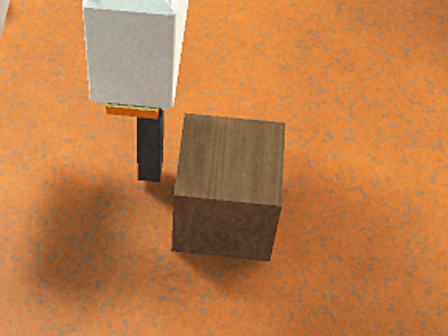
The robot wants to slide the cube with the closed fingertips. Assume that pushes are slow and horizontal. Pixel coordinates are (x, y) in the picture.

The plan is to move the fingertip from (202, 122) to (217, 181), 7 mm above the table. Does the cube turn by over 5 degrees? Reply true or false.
false
